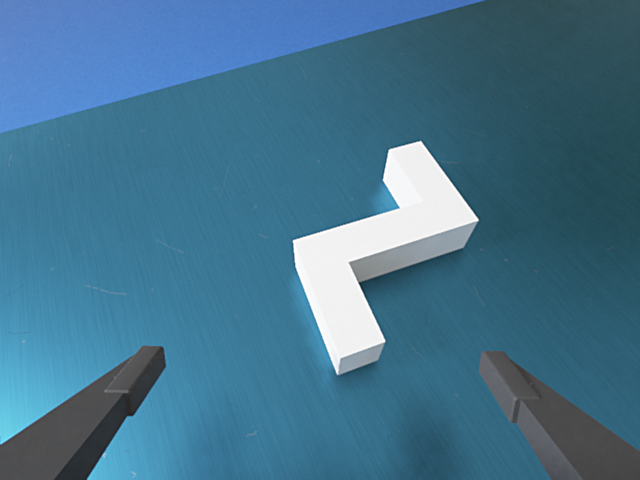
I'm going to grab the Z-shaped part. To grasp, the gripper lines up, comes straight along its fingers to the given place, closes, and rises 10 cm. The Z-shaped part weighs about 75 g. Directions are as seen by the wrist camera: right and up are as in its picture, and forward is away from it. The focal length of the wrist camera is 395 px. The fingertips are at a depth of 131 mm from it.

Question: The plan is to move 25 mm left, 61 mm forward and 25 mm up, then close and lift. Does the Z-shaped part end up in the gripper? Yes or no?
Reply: Yes
